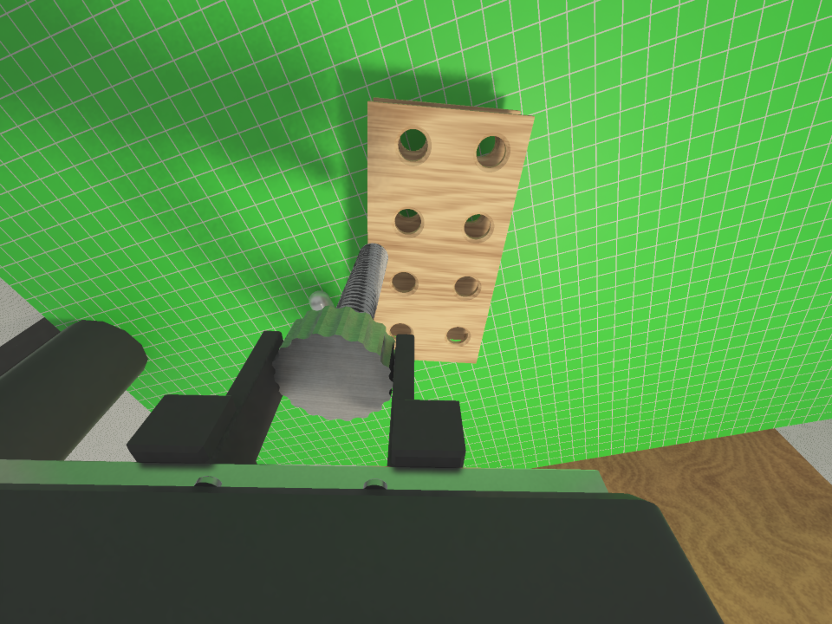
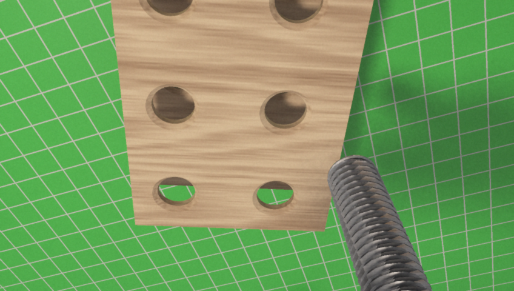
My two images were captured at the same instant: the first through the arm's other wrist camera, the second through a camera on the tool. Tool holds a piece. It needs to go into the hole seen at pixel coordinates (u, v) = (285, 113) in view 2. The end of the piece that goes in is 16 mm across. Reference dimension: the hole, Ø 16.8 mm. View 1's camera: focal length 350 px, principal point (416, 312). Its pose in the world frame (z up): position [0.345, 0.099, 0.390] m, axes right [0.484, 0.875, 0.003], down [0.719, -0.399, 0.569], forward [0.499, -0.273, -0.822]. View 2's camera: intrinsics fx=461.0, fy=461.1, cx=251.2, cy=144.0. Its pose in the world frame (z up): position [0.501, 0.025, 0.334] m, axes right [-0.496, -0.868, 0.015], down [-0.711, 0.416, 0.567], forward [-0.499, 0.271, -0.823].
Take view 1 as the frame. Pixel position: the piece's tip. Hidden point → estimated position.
(373, 256)

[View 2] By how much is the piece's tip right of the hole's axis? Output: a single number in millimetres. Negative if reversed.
17.4

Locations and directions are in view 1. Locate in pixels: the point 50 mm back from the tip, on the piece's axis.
(356, 308)

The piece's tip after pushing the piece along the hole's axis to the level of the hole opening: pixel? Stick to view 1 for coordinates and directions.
(380, 226)

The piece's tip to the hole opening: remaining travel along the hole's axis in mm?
42.0 mm

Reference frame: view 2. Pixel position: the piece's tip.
(351, 173)

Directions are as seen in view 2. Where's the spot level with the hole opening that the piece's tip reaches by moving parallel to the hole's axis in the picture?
(330, 107)

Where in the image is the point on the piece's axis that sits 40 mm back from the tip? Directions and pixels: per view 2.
(390, 275)

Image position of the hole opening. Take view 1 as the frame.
(407, 223)

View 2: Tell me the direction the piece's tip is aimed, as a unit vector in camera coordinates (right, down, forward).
[-0.06, -0.57, 0.82]

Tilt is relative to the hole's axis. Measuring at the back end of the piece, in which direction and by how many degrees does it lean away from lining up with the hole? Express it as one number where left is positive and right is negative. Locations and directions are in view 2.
-2°

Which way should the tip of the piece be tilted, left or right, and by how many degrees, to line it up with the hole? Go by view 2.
Right, 2 degrees

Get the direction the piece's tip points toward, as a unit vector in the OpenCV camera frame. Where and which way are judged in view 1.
[0.04, -0.56, 0.82]

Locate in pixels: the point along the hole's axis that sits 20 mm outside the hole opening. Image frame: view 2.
(290, 142)
